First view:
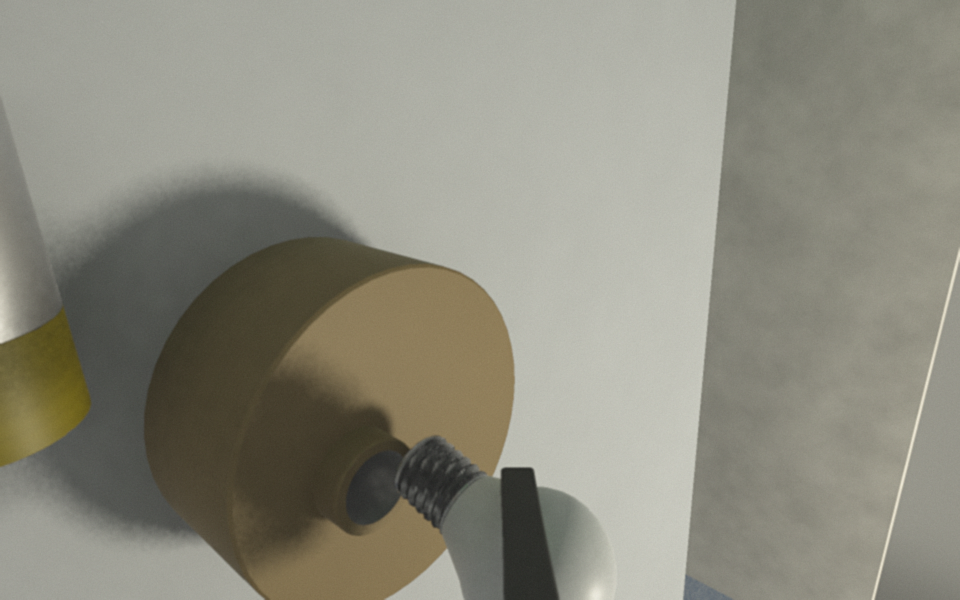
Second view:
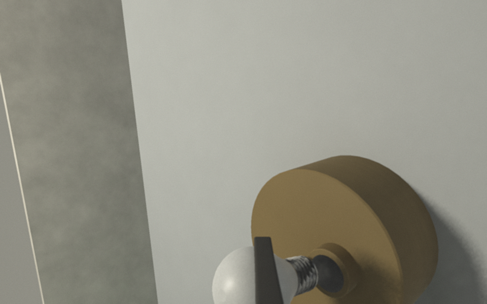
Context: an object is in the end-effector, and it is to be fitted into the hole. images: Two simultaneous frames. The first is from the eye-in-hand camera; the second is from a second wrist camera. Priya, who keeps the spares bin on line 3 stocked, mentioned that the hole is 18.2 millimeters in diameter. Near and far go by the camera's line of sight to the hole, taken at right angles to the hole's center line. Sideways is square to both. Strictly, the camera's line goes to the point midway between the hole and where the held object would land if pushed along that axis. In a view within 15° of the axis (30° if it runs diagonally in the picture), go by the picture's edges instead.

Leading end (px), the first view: (418, 462)
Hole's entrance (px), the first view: (377, 487)
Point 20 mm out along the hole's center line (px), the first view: (437, 526)
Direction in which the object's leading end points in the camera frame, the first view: [-0.72, -0.46, 0.52]
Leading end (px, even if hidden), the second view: (304, 272)
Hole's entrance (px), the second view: (326, 273)
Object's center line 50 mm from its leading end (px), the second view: (228, 294)
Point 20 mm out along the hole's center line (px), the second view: (300, 292)
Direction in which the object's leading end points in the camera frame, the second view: [0.72, 0.10, 0.69]
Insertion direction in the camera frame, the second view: [0.74, -0.16, 0.65]
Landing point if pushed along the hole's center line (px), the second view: (308, 270)
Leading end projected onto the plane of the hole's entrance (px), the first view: (409, 457)

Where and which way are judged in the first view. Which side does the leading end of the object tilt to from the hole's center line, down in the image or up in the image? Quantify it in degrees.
Up, 10 deg

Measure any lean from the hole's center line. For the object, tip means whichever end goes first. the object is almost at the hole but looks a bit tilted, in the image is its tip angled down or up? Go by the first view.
its tip is angled up.

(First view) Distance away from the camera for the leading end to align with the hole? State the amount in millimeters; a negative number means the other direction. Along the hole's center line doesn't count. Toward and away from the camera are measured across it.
-4

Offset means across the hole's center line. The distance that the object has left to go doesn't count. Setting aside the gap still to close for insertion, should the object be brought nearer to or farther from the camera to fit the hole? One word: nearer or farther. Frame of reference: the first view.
nearer

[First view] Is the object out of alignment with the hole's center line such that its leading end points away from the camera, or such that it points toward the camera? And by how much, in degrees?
Toward, 12 deg

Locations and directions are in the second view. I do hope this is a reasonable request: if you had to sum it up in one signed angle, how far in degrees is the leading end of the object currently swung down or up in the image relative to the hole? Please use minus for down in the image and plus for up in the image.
-10°
